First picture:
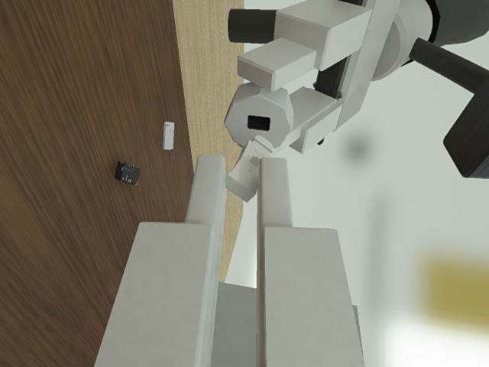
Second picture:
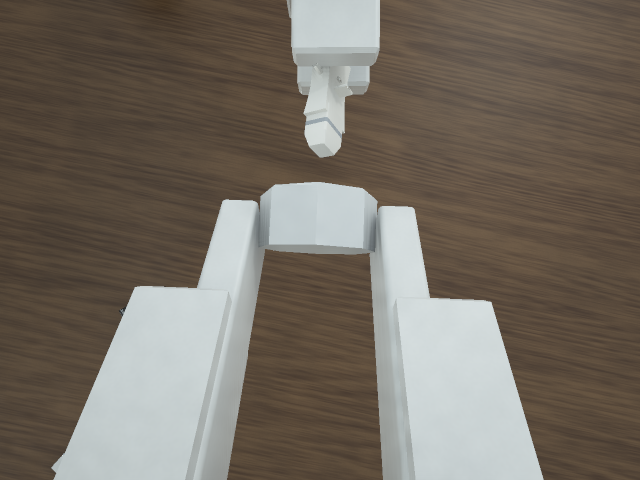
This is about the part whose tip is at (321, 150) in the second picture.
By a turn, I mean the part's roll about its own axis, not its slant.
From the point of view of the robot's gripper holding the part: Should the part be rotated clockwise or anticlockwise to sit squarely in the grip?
Anticlockwise

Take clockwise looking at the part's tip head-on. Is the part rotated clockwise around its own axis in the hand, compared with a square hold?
No
